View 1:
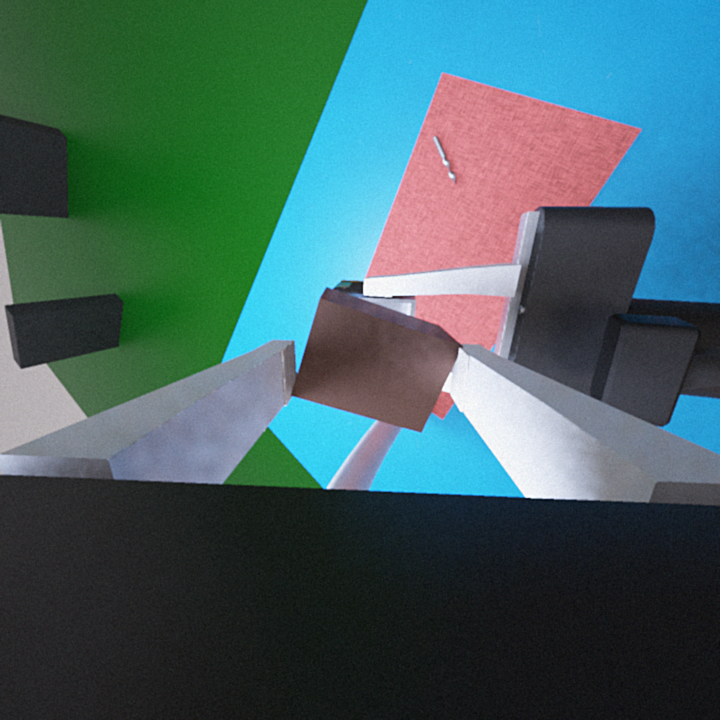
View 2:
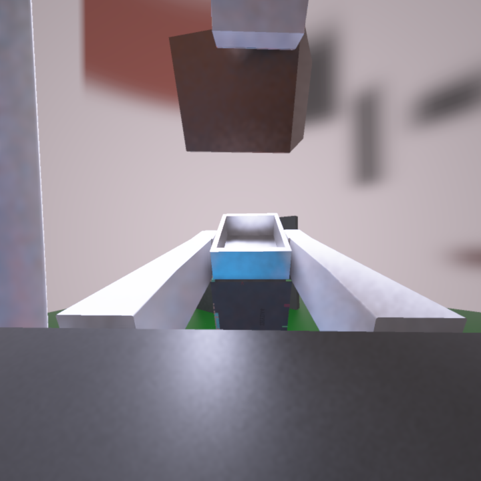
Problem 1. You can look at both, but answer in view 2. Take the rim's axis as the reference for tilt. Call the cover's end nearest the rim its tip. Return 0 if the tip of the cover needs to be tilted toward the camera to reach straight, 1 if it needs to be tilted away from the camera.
0
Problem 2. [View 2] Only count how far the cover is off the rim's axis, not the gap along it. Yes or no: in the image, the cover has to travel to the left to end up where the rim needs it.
Yes
